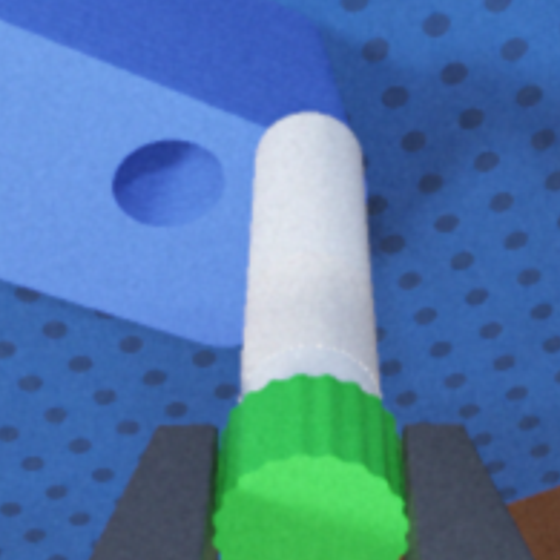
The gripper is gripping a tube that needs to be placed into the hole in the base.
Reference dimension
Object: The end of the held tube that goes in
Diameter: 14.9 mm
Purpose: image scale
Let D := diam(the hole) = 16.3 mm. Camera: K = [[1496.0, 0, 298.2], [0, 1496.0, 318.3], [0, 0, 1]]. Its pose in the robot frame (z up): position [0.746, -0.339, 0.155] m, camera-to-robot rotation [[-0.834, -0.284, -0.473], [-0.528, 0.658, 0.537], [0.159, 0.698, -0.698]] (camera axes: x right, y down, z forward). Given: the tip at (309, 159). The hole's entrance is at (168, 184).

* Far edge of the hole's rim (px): (179, 225)
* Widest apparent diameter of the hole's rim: 113 px
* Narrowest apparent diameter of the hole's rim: 87 px
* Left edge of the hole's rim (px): (113, 195)
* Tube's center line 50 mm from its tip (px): (310, 352)
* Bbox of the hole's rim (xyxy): [112, 139, 224, 227]
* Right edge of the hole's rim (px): (224, 172)
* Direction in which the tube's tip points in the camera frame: [0.00, -0.52, 0.85]
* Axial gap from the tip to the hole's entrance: 4 mm
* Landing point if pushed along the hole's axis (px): (304, 141)
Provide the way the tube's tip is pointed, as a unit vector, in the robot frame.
[-0.26, 0.11, -0.96]
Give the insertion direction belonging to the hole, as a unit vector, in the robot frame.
[0.00, 0.00, -1.00]
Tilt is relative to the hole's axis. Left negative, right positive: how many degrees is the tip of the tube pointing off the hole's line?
7°
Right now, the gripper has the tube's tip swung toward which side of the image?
Right
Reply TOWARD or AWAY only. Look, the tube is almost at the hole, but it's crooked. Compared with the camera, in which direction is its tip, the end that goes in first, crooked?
AWAY
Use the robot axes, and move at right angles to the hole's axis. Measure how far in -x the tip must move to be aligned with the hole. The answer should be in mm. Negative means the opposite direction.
-14
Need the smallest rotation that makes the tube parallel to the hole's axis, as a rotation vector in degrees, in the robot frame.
[-6, -15, 0]
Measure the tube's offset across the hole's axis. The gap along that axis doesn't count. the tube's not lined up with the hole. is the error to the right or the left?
to the right
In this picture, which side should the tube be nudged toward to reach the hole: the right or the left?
It should be nudged toward the left.
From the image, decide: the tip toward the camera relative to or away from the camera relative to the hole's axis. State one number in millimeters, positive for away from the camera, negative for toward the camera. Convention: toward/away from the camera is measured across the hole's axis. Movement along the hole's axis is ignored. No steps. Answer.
-3
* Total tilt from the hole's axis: 16°
